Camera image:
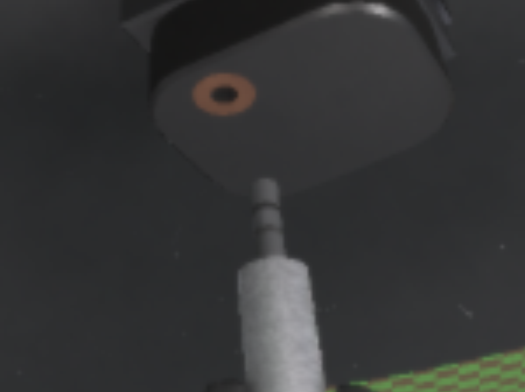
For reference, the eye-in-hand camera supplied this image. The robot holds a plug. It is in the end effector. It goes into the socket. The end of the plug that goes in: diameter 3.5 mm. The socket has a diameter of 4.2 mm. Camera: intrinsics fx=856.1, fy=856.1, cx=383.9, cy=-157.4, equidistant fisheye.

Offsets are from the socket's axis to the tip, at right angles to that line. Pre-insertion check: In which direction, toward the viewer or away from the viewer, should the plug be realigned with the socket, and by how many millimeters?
Away from the viewer, 3.8 mm
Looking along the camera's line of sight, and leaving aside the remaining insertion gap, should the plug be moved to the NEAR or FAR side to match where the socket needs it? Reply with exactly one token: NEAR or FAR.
FAR
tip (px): (263, 183)
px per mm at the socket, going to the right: 6.7
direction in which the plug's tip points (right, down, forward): [-0.17, -0.53, 0.83]
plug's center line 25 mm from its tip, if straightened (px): (283, 355)
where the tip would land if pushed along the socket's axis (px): (253, 76)
